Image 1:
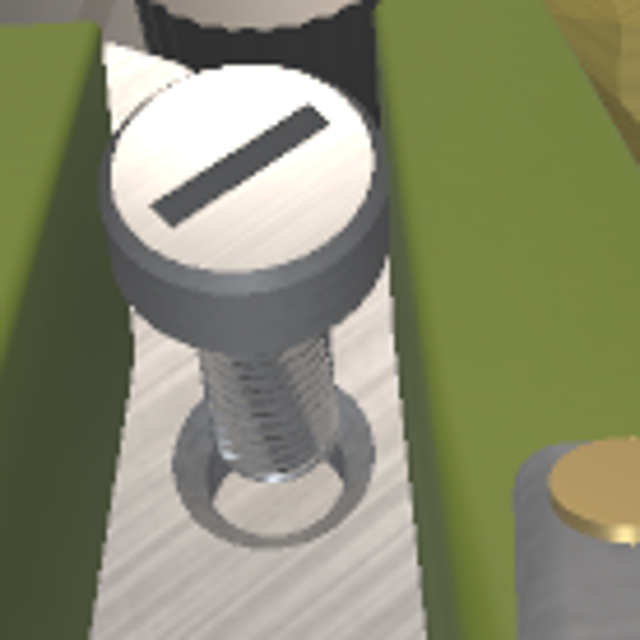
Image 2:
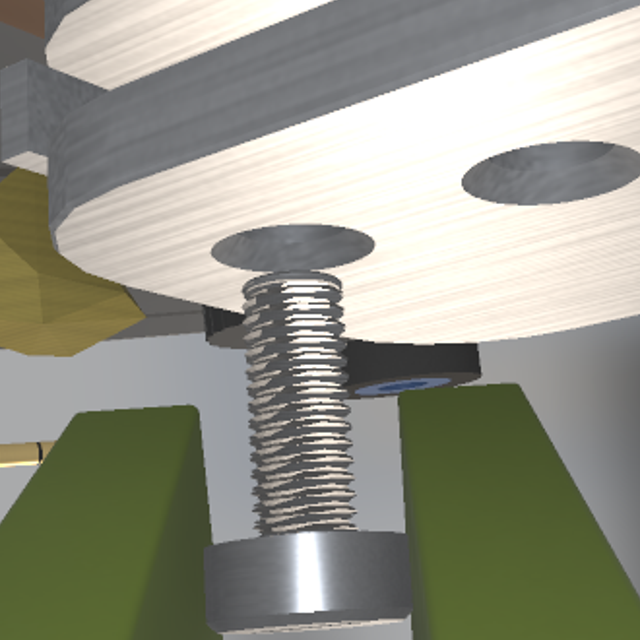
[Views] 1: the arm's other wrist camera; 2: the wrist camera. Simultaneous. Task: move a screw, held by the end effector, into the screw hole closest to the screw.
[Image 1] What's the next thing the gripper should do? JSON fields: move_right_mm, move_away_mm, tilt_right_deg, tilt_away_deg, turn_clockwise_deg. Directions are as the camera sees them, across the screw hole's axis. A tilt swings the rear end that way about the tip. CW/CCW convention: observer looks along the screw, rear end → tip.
{"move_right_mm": -0.3, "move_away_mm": -0.3, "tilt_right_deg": 0, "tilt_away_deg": 0, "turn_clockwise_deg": 0}
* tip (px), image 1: [275, 428]
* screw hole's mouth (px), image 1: [273, 455]
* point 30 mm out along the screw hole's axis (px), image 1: [234, 151]
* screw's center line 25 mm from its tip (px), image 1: [243, 176]
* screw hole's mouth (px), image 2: [293, 249]
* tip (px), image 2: [292, 284]
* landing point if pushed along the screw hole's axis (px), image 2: [290, 251]
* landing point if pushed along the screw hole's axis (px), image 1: [278, 451]
